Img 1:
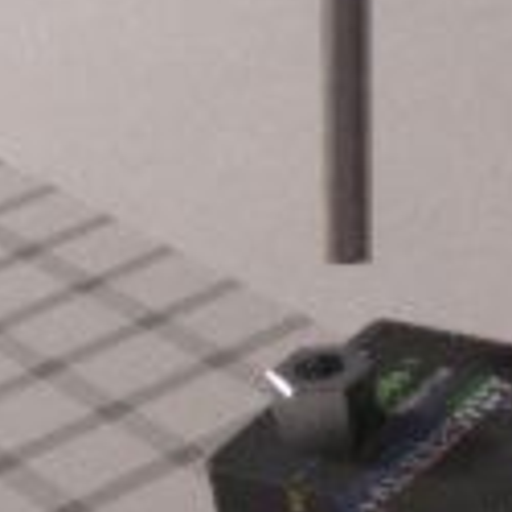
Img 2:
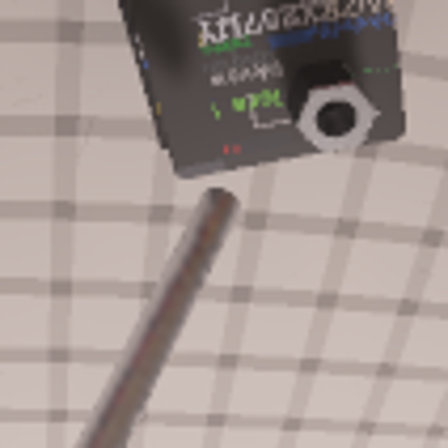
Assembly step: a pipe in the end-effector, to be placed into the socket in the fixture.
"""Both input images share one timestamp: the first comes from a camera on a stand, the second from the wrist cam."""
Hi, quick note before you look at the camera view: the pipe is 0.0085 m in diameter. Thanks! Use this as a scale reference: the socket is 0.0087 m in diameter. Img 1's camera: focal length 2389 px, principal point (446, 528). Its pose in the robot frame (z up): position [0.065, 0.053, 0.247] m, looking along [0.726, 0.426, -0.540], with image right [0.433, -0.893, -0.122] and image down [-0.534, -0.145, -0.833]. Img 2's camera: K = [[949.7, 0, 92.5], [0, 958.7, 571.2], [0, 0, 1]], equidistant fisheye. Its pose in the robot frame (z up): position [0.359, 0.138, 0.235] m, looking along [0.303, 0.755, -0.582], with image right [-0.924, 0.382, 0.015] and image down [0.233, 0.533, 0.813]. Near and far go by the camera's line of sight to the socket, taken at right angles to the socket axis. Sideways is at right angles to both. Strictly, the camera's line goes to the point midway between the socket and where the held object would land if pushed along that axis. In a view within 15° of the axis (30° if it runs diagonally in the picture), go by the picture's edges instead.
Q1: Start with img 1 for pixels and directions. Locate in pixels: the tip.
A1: (347, 261)
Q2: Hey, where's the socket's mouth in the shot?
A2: (320, 367)
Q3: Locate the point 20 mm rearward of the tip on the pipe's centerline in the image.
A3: (347, 141)
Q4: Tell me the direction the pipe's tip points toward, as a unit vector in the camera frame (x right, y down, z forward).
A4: [0.00, 1.00, 0.00]
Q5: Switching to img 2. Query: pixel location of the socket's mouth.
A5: (336, 118)
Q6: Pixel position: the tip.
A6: (222, 201)
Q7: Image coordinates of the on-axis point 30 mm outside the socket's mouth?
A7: (372, 199)
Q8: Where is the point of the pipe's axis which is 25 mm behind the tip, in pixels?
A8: (174, 296)
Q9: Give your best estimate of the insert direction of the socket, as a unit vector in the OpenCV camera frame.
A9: [-0.01, -0.81, 0.58]
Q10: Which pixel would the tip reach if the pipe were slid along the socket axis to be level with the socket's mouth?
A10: (220, 191)
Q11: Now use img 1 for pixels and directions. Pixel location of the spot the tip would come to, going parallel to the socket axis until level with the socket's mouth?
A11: (351, 281)
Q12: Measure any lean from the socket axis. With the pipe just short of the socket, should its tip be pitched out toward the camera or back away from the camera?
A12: Back away from the camera
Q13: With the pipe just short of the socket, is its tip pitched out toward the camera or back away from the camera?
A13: Out toward the camera
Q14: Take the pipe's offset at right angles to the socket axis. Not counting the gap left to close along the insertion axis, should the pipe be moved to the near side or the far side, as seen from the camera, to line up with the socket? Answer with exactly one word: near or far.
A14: near
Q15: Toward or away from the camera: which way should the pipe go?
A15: Toward the camera
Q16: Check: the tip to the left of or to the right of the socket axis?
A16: Right
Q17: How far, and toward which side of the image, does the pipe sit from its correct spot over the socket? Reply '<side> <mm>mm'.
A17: right 7.2mm
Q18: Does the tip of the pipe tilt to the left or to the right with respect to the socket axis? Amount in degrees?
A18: 9° left
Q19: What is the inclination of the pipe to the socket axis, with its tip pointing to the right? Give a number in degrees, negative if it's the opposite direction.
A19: -9
